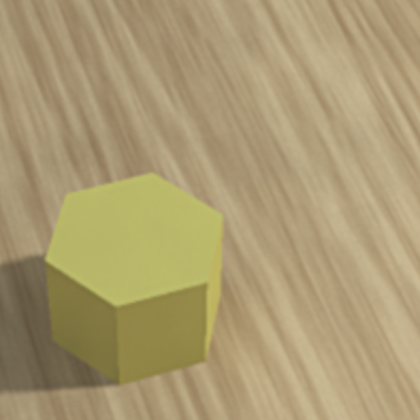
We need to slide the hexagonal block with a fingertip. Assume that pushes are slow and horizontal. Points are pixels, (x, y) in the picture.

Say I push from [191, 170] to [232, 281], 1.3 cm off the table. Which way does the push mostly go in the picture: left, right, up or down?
down

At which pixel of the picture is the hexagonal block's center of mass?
[136, 278]

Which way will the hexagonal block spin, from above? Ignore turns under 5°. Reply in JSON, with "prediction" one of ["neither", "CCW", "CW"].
{"prediction": "CW"}
